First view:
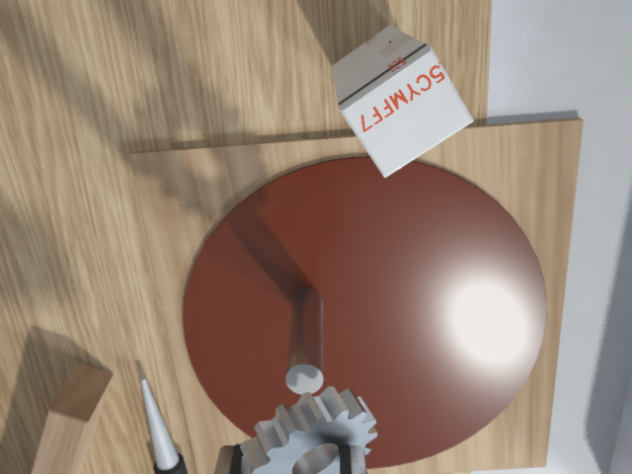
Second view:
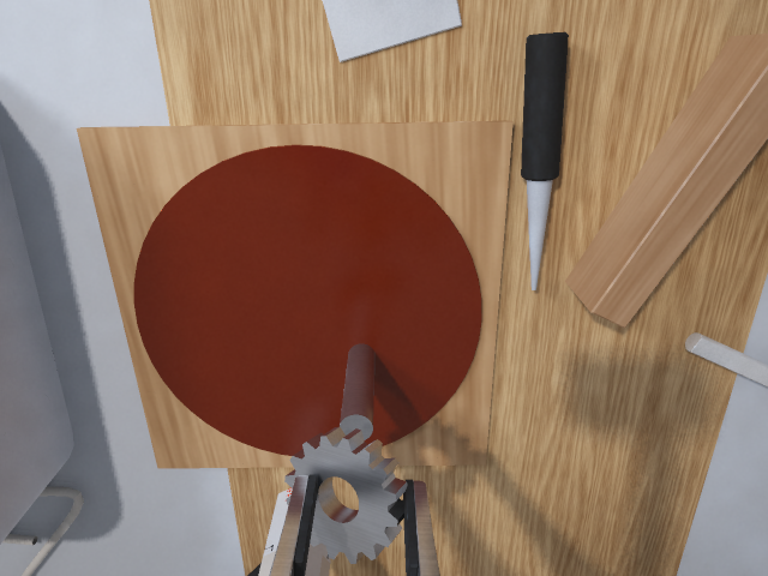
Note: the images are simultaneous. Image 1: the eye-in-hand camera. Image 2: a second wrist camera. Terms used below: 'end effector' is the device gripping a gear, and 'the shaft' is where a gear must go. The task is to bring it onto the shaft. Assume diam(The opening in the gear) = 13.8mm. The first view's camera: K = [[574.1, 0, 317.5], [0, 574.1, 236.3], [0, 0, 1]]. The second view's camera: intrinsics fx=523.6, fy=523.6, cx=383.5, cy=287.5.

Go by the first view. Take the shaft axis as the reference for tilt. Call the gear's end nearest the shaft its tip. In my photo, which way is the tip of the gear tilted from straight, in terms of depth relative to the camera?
Toward the camera
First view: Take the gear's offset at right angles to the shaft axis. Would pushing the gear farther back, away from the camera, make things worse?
No
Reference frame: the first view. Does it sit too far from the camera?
No.
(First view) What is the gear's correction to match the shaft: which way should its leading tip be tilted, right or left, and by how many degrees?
Right, 27 degrees
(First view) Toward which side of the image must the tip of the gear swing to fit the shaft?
Right
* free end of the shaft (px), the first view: [304, 379]
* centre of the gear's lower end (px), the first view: [302, 435]
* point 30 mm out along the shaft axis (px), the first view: [302, 449]
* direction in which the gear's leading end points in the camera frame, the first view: [-0.45, -0.57, 0.69]
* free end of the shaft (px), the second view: [356, 428]
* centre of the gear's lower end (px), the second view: [351, 487]
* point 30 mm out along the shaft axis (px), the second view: [351, 493]
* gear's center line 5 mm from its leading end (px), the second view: [343, 495]
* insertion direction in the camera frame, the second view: [0.00, -0.40, 0.92]
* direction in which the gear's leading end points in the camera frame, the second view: [0.43, -0.09, 0.90]
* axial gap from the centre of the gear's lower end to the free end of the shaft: 26.5 mm
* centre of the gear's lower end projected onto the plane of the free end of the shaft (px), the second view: [356, 431]
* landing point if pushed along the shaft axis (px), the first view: [304, 376]
